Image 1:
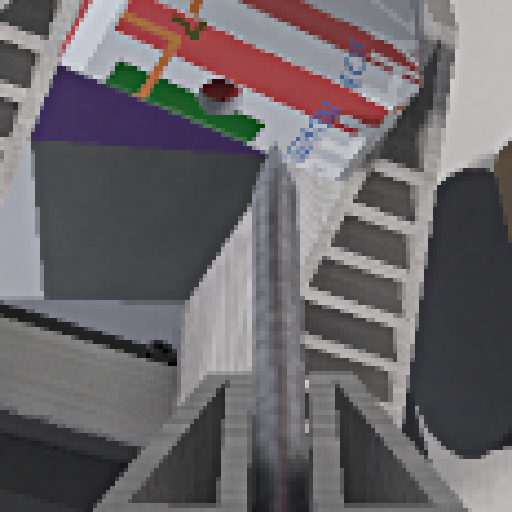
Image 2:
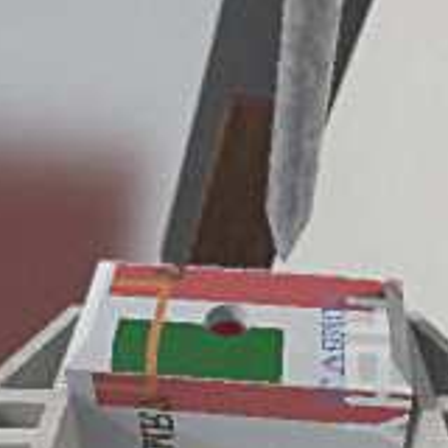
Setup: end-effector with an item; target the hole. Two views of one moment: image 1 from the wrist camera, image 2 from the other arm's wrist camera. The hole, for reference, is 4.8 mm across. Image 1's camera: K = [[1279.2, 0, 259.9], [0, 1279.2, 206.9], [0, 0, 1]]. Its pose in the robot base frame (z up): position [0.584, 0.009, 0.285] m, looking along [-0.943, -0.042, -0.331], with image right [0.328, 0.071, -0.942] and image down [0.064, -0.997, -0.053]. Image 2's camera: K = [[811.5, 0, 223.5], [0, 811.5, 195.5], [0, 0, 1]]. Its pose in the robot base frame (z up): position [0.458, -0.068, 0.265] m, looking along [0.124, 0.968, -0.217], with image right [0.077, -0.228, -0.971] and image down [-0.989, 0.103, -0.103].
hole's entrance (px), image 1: x=220, y=97
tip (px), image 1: x=274, y=145
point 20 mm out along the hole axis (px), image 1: x=210, y=232
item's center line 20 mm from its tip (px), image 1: x=276, y=301
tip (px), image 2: x=283, y=260
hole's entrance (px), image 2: x=228, y=320
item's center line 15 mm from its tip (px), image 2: x=297, y=137
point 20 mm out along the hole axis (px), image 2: x=225, y=159
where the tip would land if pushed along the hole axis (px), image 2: x=281, y=308
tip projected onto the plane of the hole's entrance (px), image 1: x=275, y=103
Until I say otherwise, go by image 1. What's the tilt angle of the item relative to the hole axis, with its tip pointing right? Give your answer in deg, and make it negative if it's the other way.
-2
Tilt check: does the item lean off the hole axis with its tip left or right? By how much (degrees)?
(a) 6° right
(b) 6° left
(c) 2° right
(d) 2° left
d
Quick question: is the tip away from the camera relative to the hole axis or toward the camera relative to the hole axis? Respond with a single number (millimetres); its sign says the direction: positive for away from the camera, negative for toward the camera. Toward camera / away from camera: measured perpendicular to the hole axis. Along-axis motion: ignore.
0
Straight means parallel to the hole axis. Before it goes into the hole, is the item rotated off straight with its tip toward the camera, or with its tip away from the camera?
It's rotated with its tip toward the camera.
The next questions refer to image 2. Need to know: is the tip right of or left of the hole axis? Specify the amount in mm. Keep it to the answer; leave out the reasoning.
right, 6 mm
